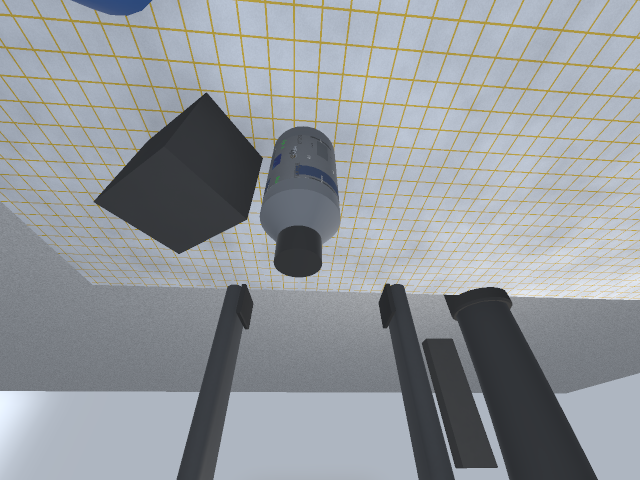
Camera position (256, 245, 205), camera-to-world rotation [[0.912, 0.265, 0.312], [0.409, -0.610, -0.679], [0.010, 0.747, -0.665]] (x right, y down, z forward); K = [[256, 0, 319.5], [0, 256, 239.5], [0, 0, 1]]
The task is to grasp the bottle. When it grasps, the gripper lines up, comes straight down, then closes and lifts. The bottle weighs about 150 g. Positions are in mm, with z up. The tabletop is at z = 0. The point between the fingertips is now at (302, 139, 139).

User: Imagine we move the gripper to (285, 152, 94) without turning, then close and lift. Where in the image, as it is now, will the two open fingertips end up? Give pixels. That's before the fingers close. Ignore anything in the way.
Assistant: (239, 206) and (356, 207)

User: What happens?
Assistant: It slips out as the fingers close.

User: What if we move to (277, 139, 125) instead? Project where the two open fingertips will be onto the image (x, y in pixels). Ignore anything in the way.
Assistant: (206, 259) and (336, 259)

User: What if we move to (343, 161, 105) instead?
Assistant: (338, 238) and (450, 238)

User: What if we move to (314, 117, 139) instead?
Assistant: (261, 315) and (376, 314)

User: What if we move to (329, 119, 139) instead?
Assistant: (288, 318) and (400, 317)
